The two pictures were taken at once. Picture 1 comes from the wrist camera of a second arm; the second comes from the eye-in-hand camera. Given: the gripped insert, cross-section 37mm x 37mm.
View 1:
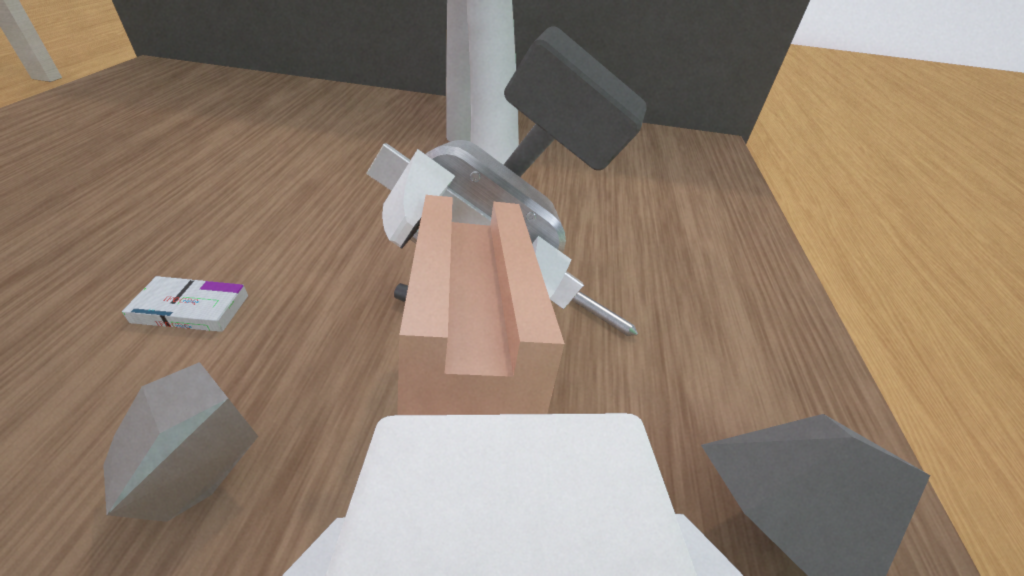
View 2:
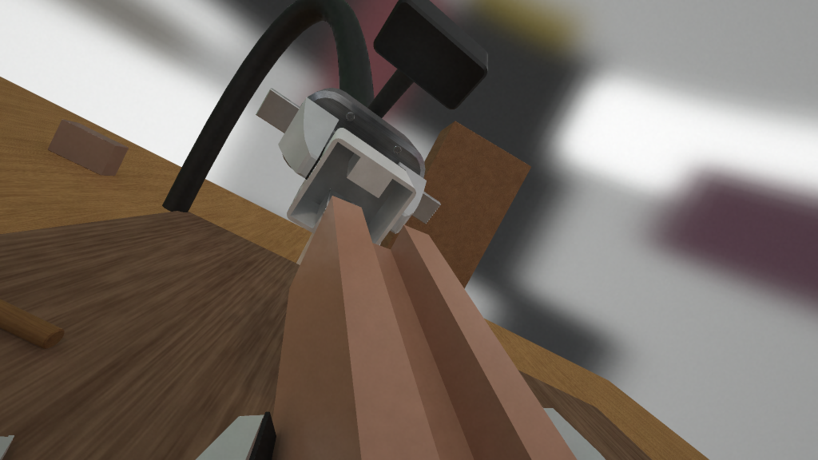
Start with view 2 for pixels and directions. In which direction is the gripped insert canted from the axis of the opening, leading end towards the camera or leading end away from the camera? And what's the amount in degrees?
Towards, 1 degree
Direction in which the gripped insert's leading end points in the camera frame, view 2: [-0.22, -0.40, 0.89]
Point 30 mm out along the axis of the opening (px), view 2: (350, 231)
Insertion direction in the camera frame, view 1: [0.01, 0.48, -0.88]
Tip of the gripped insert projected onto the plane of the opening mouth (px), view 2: (359, 225)

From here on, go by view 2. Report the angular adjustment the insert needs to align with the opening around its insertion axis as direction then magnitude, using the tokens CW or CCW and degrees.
CW 8

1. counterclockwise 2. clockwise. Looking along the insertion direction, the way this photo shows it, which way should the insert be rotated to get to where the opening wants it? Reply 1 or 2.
2
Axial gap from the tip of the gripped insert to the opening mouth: 33.1 mm
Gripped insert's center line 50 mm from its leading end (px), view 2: (382, 363)

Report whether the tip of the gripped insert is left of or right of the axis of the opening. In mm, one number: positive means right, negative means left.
3.4
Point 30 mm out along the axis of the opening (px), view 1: (509, 387)
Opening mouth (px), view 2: (352, 203)
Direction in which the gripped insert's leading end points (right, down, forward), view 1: [0.10, 0.51, -0.86]
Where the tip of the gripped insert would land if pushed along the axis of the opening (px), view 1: (464, 528)
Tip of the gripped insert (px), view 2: (360, 261)

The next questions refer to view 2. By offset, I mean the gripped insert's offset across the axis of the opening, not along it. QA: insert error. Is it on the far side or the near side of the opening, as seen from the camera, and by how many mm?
Far side, 10.0 mm

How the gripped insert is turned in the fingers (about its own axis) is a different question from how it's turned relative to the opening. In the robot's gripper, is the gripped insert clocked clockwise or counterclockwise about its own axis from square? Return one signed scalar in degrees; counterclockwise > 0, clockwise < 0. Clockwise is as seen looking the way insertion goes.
-28
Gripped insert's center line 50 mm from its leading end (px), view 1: (471, 293)
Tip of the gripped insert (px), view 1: (475, 400)
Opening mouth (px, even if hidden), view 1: (510, 503)

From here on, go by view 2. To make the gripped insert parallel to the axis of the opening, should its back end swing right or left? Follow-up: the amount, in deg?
Left, 6 degrees

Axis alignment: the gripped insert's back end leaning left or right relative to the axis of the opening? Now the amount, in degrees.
Right, 6 degrees
